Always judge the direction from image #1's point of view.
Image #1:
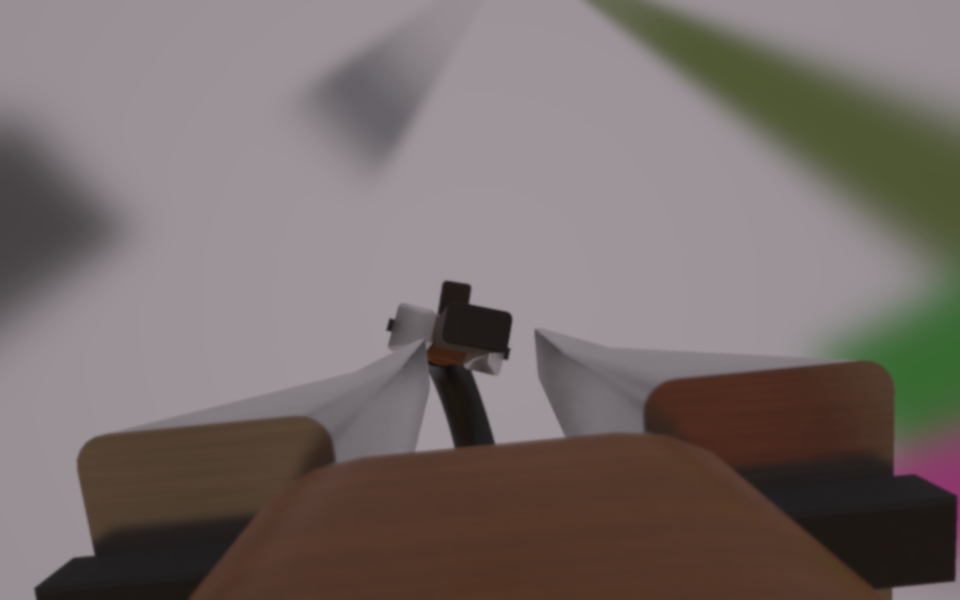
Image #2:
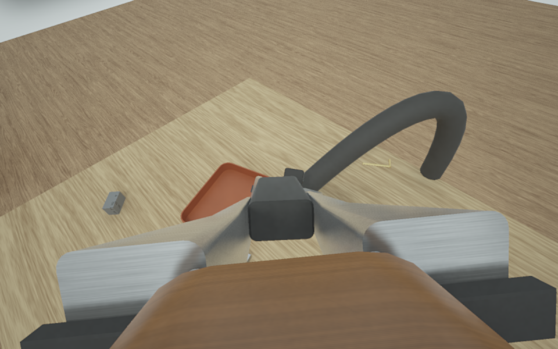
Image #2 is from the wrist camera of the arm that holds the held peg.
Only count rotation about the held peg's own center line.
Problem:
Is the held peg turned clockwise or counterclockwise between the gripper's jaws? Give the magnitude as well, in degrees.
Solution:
3.2 deg counterclockwise
